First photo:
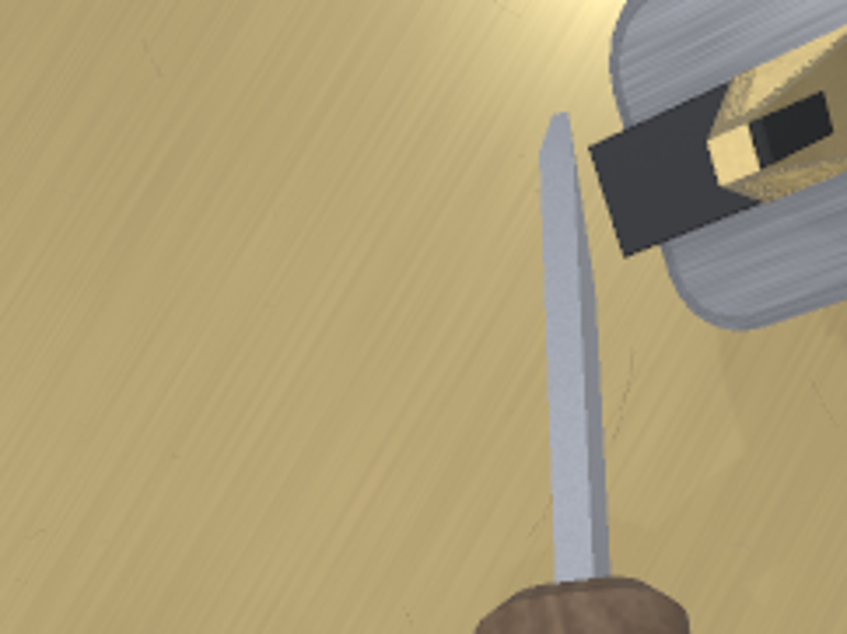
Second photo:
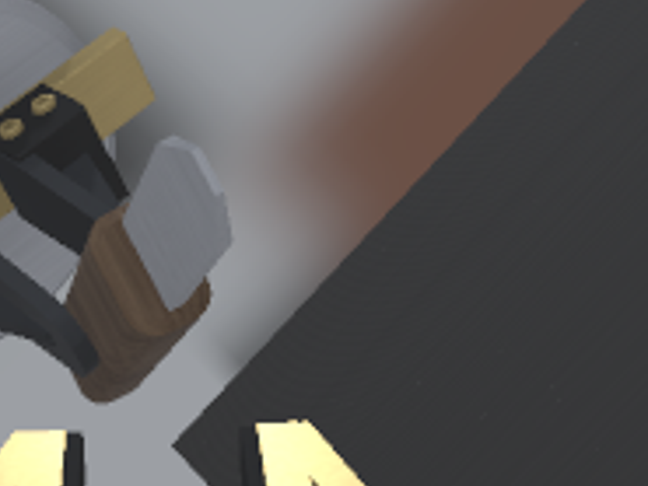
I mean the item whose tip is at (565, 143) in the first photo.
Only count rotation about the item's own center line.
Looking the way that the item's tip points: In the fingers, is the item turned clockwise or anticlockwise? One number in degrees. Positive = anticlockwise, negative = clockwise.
13

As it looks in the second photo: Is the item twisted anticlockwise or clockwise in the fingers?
clockwise

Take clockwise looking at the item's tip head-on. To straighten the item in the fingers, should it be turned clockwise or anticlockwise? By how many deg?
anticlockwise, 13°

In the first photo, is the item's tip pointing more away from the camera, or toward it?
away
